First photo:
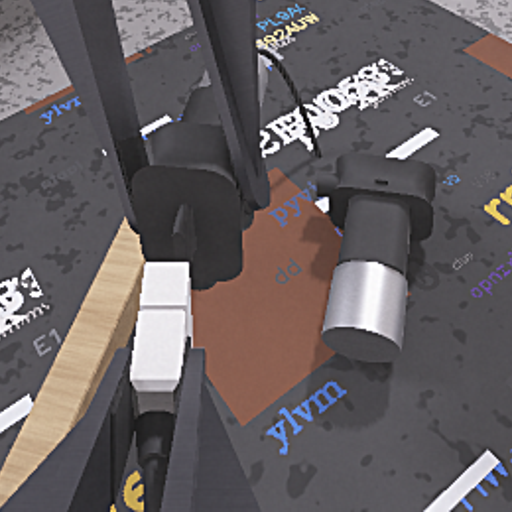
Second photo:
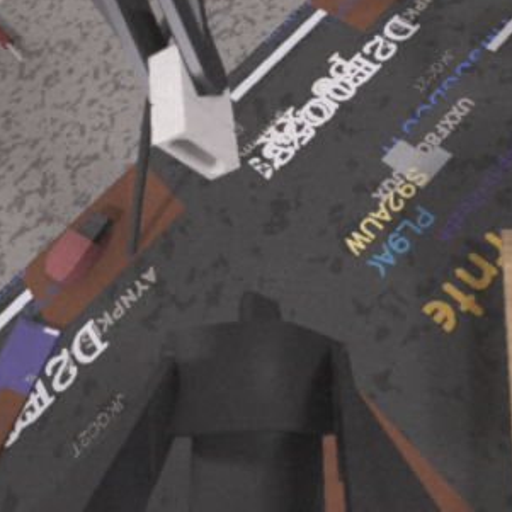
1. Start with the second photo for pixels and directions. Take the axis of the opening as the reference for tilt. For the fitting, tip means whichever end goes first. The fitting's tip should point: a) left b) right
a
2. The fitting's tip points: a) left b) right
b
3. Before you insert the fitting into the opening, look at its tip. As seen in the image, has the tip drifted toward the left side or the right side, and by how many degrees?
The right side, 8.8 degrees
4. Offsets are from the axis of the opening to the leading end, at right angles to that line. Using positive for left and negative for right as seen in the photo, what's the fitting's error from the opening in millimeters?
-9 mm
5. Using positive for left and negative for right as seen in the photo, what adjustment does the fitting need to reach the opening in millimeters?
+9 mm
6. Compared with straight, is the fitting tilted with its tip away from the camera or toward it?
It's tilted with its tip toward the camera.
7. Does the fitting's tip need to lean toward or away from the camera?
It needs to lean away from the camera.
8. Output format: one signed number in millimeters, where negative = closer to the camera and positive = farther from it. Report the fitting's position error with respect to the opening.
15
